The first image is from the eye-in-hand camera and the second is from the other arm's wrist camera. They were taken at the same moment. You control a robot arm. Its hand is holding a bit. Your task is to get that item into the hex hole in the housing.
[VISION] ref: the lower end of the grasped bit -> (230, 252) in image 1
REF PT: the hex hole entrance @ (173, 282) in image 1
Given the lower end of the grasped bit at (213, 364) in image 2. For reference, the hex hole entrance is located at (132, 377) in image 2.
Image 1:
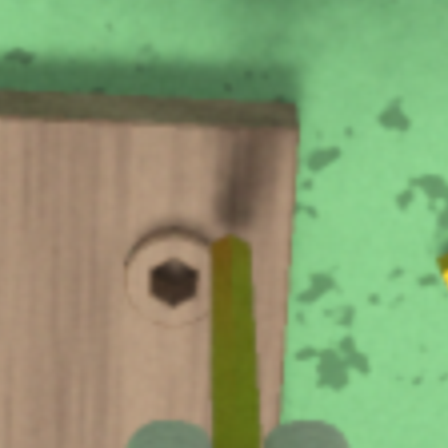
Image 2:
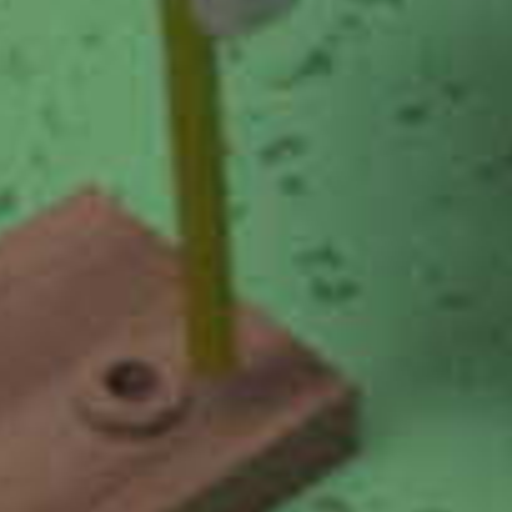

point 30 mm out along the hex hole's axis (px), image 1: (165, 426)
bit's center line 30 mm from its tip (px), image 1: (235, 412)
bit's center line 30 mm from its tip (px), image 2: (192, 84)
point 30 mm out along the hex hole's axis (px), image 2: (118, 90)
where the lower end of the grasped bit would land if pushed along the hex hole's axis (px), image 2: (213, 385)
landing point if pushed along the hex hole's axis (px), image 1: (230, 243)
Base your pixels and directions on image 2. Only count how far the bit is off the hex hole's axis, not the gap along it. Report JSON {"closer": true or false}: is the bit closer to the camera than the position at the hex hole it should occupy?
{"closer": true}
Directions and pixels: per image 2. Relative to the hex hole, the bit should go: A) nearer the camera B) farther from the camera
B
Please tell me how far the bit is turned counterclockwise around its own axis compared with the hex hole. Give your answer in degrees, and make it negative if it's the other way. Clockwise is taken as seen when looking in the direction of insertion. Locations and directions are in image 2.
3
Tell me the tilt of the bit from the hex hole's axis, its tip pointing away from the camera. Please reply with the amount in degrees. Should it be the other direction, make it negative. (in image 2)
2
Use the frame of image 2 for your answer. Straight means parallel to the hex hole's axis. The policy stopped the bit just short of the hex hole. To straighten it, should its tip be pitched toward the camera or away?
Its tip should be pitched toward the camera.
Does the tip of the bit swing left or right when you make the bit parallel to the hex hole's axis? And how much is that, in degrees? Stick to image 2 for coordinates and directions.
left, 2°
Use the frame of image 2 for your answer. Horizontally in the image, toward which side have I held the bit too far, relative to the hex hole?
The right.
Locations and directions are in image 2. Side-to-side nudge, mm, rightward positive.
-7 mm
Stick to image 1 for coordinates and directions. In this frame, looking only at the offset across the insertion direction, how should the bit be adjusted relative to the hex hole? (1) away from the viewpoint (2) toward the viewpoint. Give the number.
1
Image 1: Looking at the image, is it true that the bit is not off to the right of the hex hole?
No
